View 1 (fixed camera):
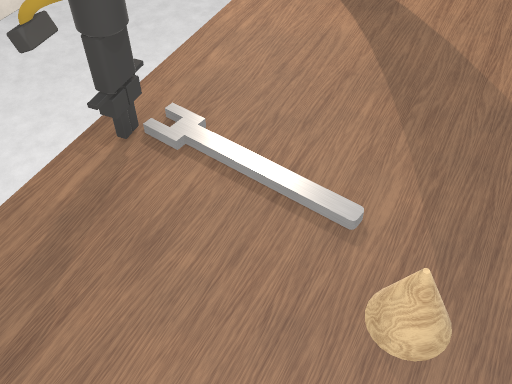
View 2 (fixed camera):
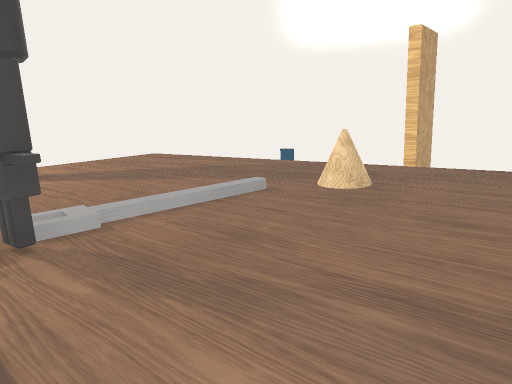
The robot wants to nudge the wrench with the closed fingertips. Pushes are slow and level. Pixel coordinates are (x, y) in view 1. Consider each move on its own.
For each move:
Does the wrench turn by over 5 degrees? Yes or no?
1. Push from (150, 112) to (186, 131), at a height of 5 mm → No
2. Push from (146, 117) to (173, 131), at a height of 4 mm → No
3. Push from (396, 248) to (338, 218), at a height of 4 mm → No
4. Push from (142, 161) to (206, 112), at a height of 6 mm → Yes
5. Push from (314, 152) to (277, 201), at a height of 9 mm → Yes
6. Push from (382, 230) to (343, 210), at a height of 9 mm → No
